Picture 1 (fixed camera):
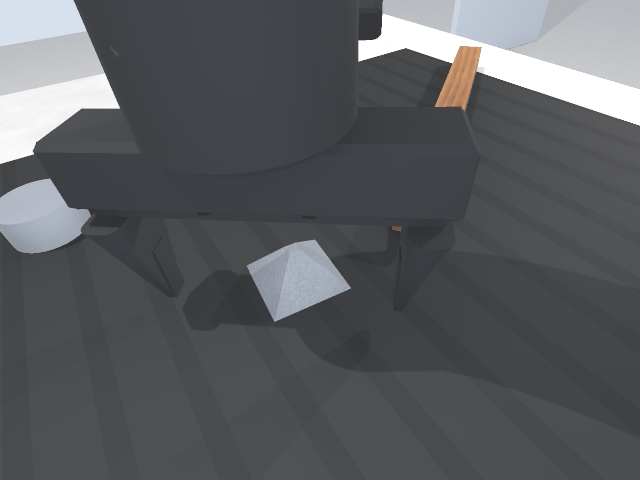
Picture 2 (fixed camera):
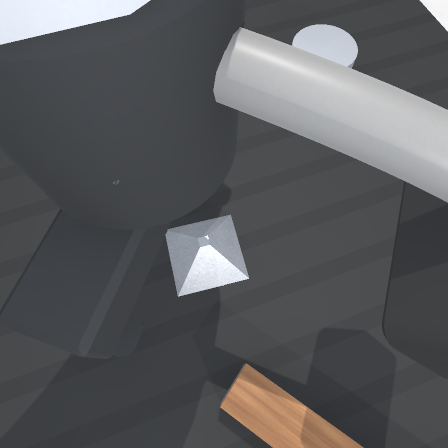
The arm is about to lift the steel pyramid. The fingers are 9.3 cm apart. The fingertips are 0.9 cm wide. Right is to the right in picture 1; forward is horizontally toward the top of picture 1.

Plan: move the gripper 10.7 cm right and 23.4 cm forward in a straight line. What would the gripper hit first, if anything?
The bar
